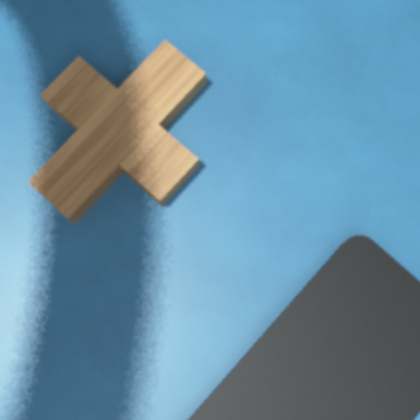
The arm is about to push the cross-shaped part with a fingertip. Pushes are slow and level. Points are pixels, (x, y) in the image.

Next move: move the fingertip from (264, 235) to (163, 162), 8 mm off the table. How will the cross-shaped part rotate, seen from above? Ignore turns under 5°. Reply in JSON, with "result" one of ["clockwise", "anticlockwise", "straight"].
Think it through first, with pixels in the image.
In the image, it goes mostly left.
The center of mass is at (120, 131).
The push's line passes through the center of mass.
Pushing left, through the center of mass, slides it with almost no turn.
Answer: {"result": "straight"}
